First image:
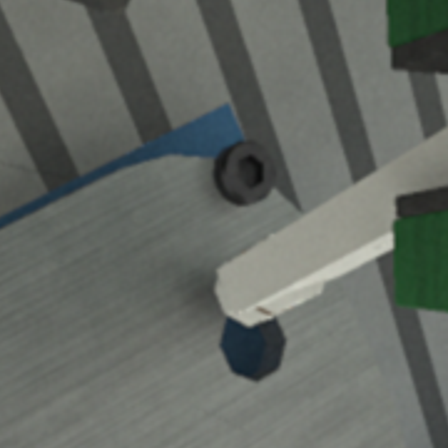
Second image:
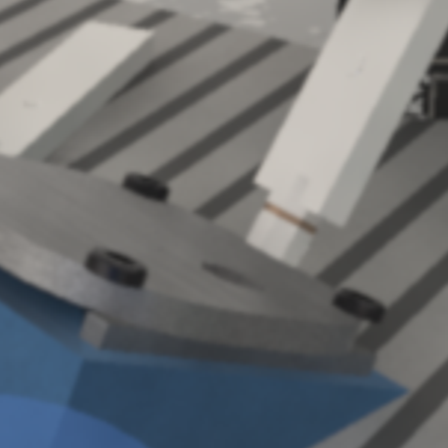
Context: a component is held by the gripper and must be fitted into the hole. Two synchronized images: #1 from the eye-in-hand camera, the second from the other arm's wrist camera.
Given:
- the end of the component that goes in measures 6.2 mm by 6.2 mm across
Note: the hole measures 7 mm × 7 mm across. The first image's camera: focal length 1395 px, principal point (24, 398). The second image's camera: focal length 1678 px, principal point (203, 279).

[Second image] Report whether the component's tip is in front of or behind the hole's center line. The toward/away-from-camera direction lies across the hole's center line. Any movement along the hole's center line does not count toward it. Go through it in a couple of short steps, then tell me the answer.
The second image: tip at (271, 254), hole at (232, 276)
The first image: tip at (245, 291), hole at (253, 342)
Let g be the gap along the axis, d the offset away from the second image's camera, and s the offset to the right in the second image
s ≈ 3.1 mm
In the second image it looks 3.8 mm out along the axis: 0.98 g + 0.18 d = 3.8
In the first image it looks -0.1 mm out along the axis: 0.55 g - 0.72 d + 0.42 s = -0.1
Solving: g = 3.1 mm, d = 4.3 mm
=> Behind
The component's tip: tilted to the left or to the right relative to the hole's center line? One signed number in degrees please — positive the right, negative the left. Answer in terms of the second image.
-6
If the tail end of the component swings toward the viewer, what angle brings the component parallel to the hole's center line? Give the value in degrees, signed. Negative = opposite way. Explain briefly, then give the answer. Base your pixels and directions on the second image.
If it were straight, the component would be seen about 81° from end-on
It's seen about 89° from end-on
Its tail end leans 89 - 81 = 8° away from the viewer, so its tip points toward the viewer
=> 8
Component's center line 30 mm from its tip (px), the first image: (439, 182)
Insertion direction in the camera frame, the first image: [-0.40, 0.04, 0.92]
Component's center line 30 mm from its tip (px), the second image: (400, 8)
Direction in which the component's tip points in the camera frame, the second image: [-0.46, 0.88, 0.06]
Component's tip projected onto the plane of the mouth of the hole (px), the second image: (260, 280)
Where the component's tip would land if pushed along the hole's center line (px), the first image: (228, 295)
